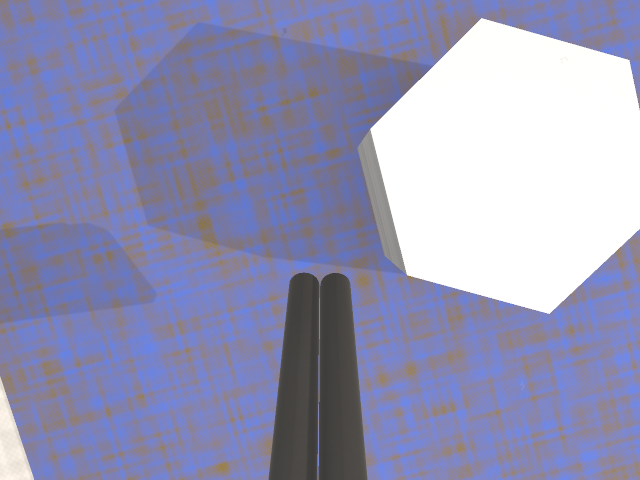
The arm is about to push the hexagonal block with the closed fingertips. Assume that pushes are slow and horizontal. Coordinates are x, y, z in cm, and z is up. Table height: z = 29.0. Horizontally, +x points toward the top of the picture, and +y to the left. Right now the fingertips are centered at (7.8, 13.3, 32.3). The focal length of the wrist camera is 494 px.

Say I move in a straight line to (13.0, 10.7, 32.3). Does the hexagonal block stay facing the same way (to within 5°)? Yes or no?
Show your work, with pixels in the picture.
The push goes from (319, 310) to (437, 82).
In the picture, it goes mostly up.
The center of mass is at (486, 174). Projected to the push's height, it's at (507, 170).
The push's line passes left of the center of mass.
Pushing up, left of the center of mass, turns it clockwise.
Answer: No

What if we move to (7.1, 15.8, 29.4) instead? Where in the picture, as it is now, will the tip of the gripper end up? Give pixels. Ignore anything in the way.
(235, 309)

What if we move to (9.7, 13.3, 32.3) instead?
(319, 228)
